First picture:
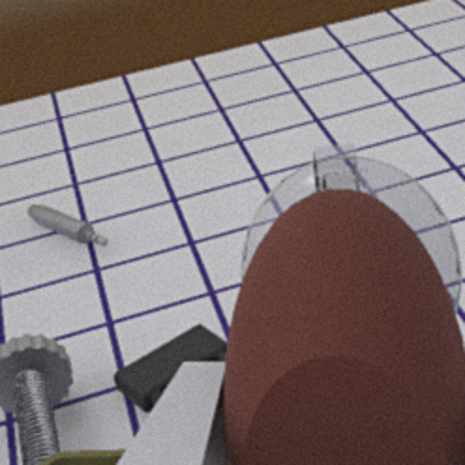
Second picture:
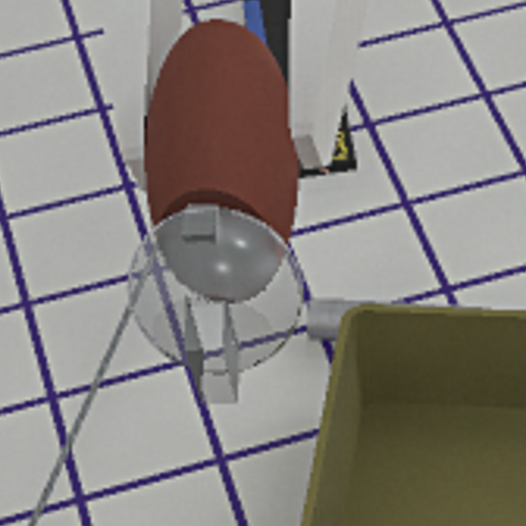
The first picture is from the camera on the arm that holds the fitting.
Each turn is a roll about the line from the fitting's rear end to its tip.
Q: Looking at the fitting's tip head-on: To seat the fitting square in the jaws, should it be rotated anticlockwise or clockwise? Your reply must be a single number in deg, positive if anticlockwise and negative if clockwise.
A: +8
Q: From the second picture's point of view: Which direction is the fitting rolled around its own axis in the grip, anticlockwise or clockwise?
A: Clockwise
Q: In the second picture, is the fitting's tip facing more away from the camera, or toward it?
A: Toward
